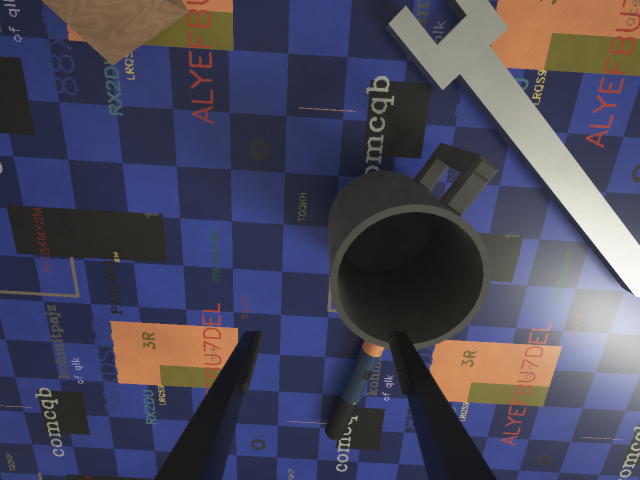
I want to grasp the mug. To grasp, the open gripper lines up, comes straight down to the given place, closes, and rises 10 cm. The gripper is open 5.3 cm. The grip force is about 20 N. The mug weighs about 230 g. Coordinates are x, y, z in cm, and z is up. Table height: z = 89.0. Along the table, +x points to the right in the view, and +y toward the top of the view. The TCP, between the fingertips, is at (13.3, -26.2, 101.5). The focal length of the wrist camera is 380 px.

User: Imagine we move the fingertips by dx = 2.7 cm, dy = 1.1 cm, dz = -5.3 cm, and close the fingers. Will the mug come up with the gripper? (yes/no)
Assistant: yes

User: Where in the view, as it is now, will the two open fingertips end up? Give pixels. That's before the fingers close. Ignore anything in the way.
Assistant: (324, 263) and (423, 263)

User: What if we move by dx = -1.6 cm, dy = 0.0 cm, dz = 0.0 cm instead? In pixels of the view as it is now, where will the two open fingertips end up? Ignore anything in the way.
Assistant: (223, 334) and (349, 335)

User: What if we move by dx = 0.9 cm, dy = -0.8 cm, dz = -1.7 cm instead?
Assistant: (287, 329) and (400, 329)

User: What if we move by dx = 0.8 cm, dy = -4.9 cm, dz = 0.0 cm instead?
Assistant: (283, 426) and (398, 427)

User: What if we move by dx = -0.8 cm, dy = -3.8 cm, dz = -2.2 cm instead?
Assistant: (255, 374) and (360, 375)

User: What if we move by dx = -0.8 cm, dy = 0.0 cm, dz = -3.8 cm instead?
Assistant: (258, 293) and (361, 293)

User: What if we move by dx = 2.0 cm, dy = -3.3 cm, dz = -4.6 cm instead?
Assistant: (313, 339) and (407, 339)

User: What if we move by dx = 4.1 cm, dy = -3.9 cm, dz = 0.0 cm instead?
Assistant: (357, 409) and (475, 409)
